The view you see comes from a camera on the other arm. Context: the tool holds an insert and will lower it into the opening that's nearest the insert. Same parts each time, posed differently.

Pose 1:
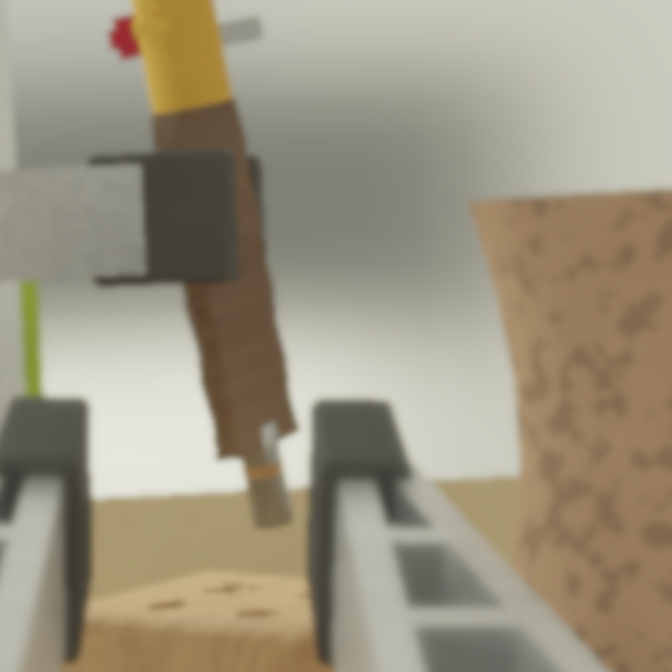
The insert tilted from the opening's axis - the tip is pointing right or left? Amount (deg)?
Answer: 8 degrees right
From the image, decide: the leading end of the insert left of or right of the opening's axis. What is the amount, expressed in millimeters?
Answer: 2.7 mm right
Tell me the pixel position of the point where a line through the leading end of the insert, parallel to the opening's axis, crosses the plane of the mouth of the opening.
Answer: [277, 611]

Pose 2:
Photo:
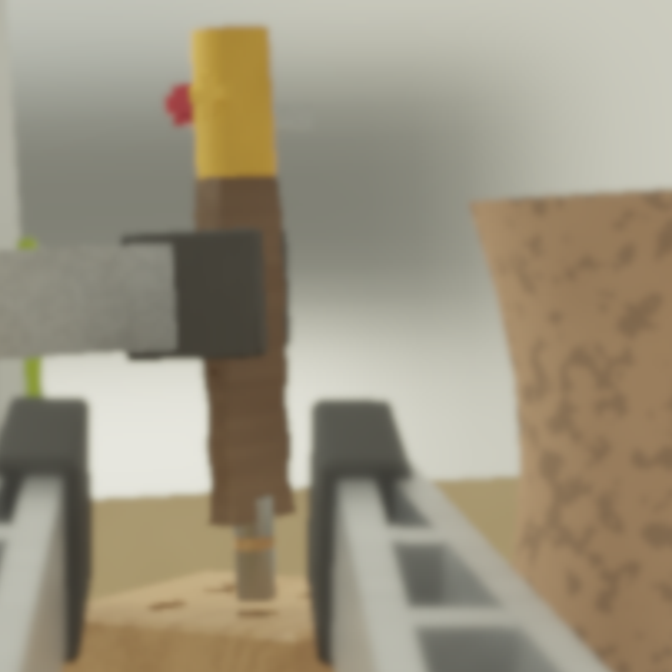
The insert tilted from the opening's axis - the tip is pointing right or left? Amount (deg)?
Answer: 0 degrees
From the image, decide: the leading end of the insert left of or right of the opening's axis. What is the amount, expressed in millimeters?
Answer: 0.0 mm
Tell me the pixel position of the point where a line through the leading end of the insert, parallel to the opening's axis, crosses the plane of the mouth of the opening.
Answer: [257, 613]

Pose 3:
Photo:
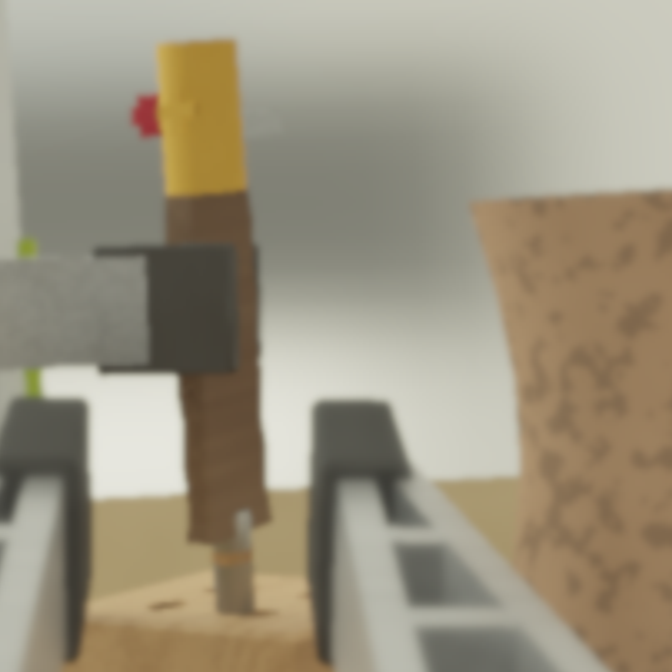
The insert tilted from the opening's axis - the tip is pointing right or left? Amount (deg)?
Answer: 1 degree right
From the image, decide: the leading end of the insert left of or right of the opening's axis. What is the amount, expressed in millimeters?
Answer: 2.8 mm left
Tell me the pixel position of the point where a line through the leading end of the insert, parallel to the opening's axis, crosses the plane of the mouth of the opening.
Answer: [236, 613]

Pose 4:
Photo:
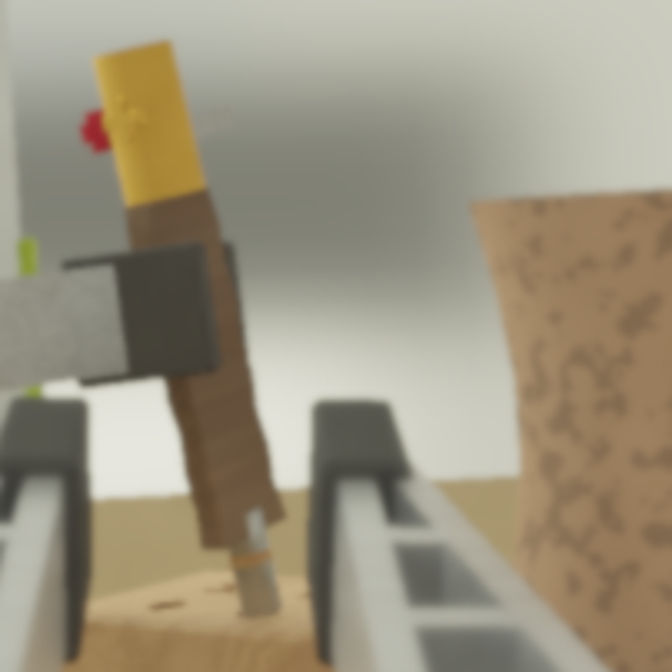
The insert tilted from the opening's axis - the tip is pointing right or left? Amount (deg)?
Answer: 10 degrees right
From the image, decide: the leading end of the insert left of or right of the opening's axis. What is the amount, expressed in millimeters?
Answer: 0.7 mm right
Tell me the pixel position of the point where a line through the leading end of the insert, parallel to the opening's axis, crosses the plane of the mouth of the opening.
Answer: [263, 616]
